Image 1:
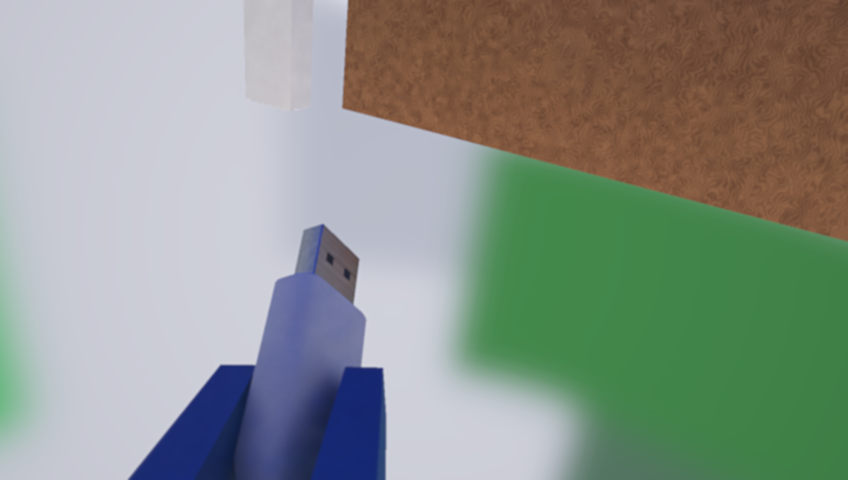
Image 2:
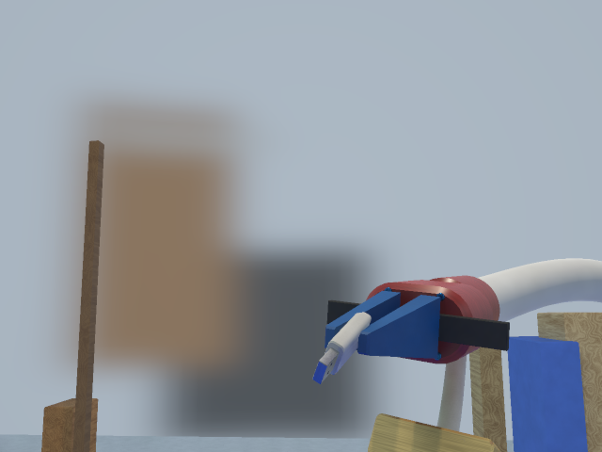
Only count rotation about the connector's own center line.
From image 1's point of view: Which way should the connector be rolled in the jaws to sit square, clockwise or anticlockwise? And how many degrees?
26° clockwise
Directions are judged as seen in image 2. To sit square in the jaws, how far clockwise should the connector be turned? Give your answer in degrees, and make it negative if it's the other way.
-26
